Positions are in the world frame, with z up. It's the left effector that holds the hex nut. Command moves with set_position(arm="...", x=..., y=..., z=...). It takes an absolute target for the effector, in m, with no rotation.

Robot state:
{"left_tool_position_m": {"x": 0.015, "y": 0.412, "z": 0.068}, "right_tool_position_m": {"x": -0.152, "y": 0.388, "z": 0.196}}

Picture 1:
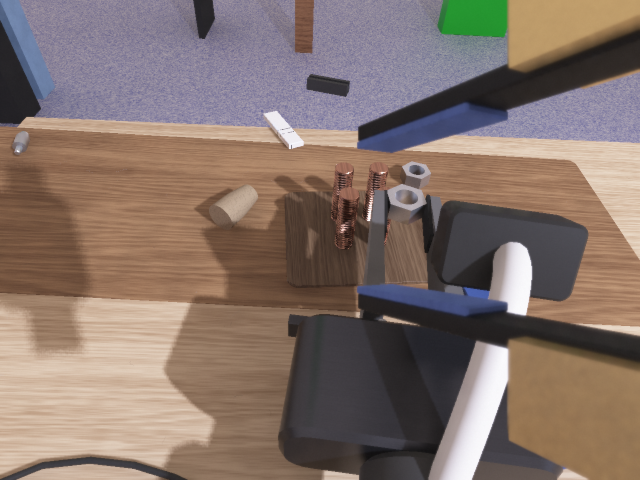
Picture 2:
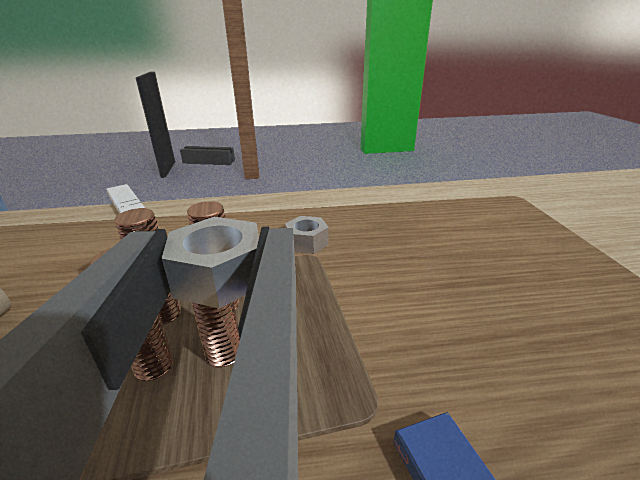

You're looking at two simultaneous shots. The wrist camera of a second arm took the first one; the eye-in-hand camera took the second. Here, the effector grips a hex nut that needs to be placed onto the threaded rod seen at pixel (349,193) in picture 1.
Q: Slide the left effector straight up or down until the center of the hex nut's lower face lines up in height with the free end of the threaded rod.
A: set_position(arm="left", x=0.015, y=0.412, z=0.066)
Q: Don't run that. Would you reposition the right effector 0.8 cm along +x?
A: set_position(arm="right", x=-0.144, y=0.388, z=0.196)
